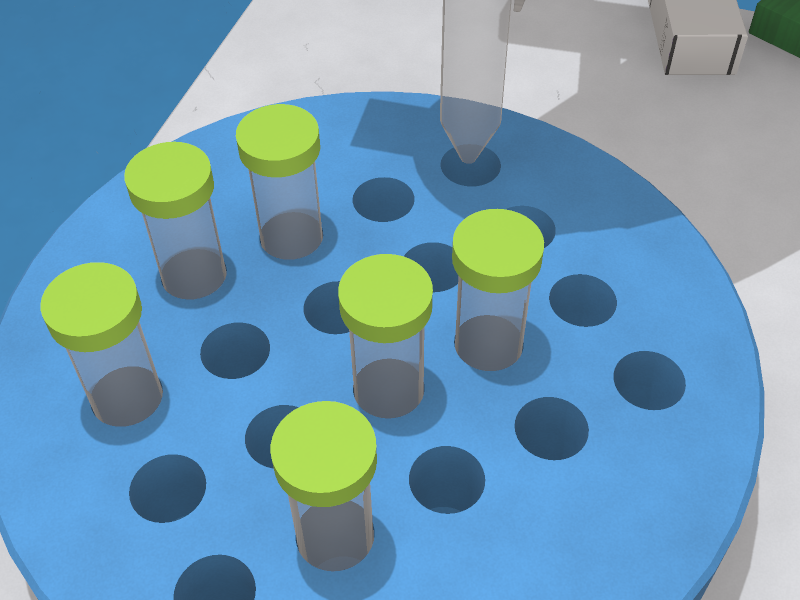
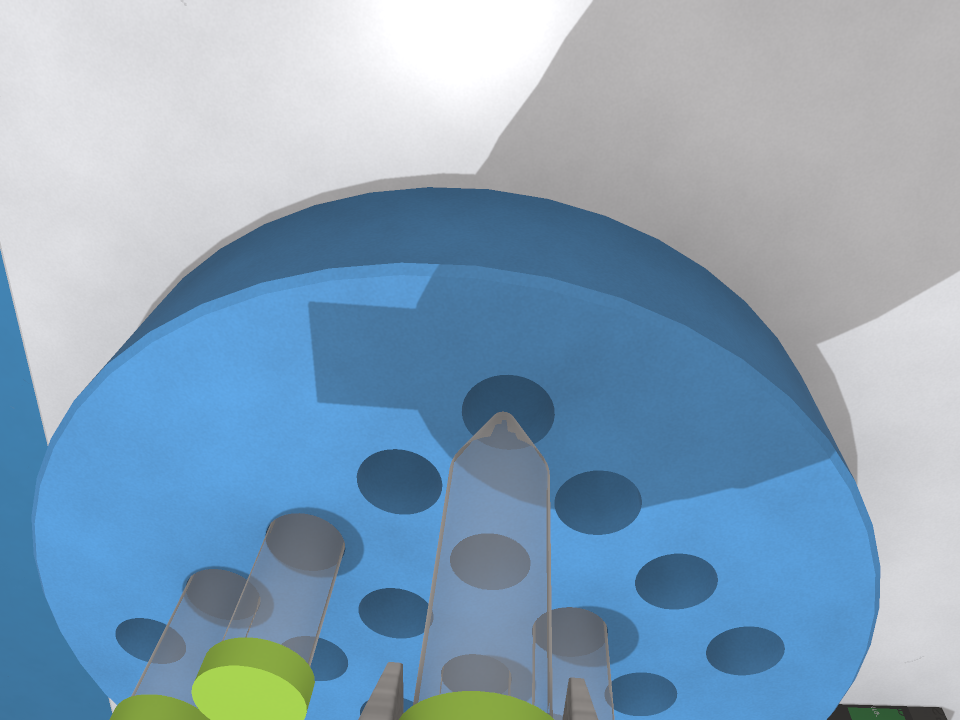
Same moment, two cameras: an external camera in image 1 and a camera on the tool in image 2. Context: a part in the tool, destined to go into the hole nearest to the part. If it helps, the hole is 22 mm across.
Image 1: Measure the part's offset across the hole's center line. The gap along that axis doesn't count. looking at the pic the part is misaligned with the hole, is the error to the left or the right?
to the left
